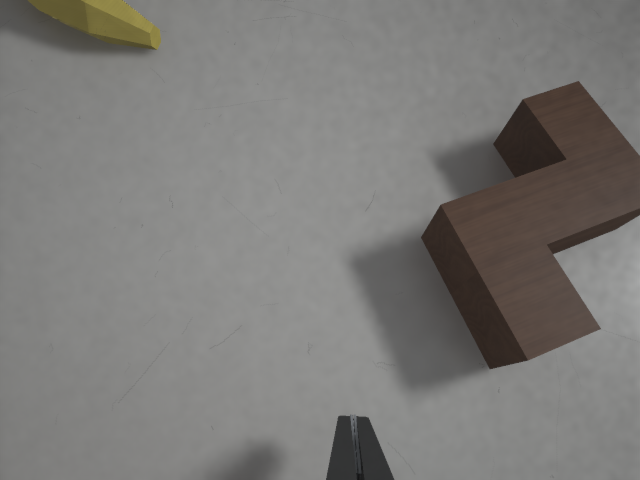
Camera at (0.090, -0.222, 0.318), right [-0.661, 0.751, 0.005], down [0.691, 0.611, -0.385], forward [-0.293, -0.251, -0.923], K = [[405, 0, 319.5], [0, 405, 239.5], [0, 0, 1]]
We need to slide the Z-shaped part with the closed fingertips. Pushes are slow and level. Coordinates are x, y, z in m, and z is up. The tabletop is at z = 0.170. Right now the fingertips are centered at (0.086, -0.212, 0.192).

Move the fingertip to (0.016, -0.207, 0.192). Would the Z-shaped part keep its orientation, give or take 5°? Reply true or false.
true
